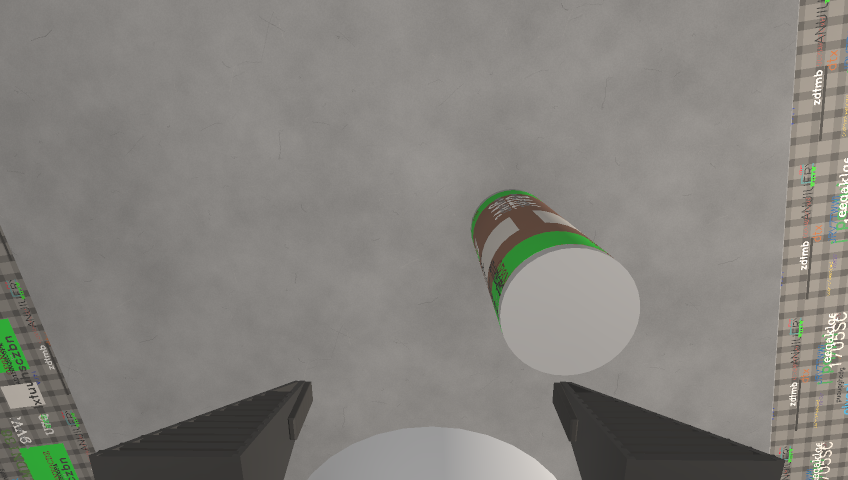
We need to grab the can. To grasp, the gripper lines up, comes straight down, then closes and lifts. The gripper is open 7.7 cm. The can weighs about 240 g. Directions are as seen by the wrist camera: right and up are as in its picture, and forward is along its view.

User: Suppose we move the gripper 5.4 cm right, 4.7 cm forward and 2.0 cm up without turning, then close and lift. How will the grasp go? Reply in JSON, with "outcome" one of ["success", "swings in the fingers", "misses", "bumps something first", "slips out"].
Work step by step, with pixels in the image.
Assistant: Open fingertips: (465, 307) and (647, 307)
Their height above the table: 11.5 cm
Way in: clear.
The fingers overlap it by 1.9 cm from their tips.
Width at the pads: 5.2 cm
Once gripped, the pads press on it about 5° from head-on.
Weight: about 240 g
Center of mass: (531, 259), 0.6 cm horizontally from the middle of where it's gripped
The pads can hold that.
Answer: {"outcome": "success"}

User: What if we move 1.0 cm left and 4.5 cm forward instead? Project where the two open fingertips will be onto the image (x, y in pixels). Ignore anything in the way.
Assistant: (314, 354) and (497, 355)
